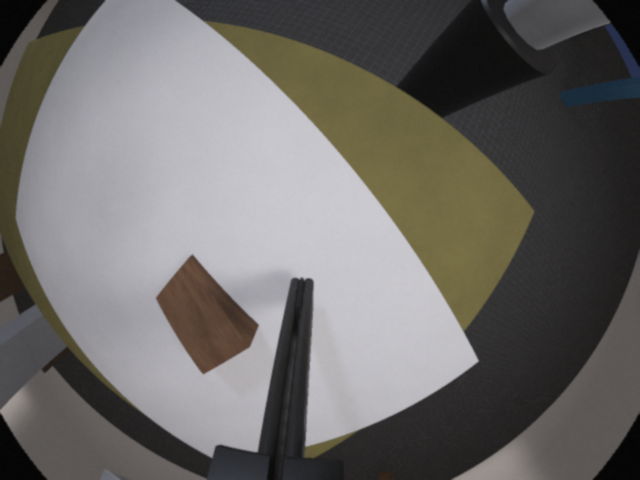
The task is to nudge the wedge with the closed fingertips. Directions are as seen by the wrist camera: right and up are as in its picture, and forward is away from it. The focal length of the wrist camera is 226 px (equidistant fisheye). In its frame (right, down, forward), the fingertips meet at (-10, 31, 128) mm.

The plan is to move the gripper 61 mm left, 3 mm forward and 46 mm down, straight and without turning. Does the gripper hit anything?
Yes

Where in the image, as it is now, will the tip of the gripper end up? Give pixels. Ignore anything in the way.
(216, 350)

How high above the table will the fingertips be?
19 mm
